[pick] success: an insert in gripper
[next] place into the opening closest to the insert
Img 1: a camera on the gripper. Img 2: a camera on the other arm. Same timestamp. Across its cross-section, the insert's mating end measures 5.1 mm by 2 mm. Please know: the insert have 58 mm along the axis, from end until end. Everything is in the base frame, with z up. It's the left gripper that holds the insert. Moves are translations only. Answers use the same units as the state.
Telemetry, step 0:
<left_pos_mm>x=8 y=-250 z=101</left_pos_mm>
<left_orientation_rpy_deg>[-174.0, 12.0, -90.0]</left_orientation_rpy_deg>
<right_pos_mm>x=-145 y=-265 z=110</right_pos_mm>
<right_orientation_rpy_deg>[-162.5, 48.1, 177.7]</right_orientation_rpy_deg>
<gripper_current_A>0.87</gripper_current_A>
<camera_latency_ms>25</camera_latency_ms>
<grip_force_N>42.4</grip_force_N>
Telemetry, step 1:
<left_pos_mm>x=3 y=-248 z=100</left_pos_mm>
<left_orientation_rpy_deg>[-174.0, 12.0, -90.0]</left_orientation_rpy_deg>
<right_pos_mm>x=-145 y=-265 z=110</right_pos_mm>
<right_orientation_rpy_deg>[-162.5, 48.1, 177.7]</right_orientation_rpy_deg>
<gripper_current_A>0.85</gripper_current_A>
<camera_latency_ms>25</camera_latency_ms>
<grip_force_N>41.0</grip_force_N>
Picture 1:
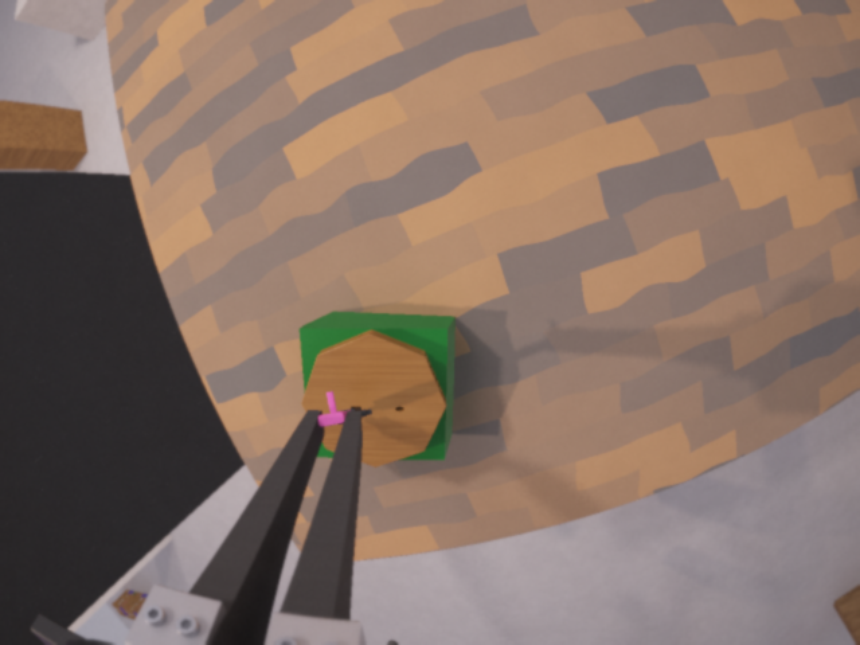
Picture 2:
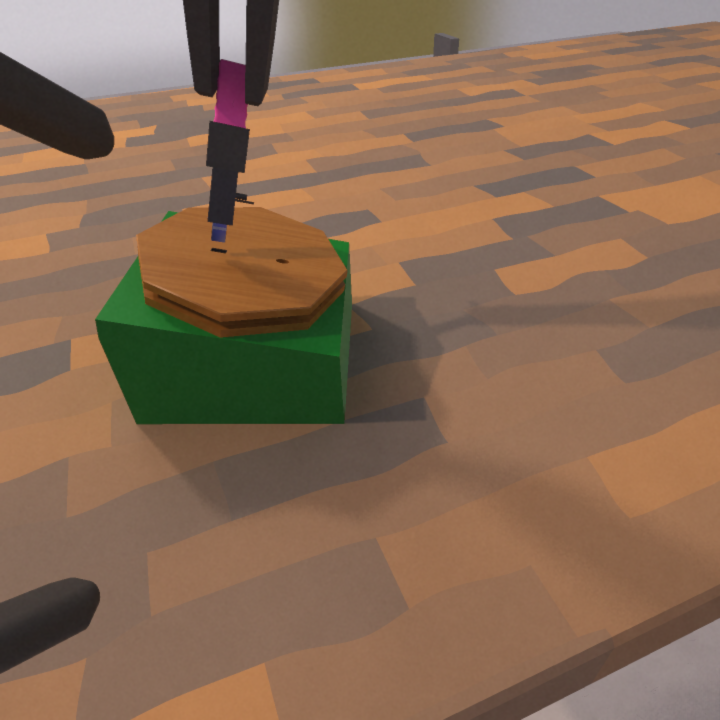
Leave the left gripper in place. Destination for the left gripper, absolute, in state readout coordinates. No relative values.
x=3 y=-248 z=100
